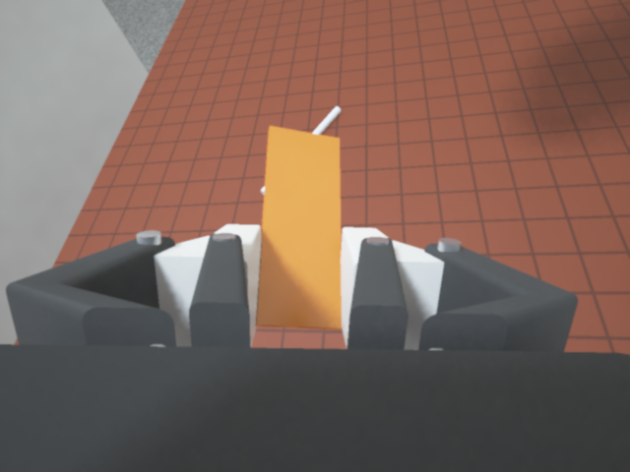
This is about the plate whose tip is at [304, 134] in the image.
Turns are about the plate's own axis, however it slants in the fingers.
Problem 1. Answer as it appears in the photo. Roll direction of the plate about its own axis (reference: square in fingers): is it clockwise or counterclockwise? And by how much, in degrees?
13° clockwise

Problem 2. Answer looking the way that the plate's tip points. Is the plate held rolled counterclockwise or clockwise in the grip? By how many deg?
13° clockwise

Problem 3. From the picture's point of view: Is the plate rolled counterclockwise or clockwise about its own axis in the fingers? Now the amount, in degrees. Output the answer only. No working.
13° clockwise

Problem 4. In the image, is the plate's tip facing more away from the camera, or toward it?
Away

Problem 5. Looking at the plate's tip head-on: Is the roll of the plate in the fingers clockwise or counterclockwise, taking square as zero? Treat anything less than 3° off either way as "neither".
Counterclockwise
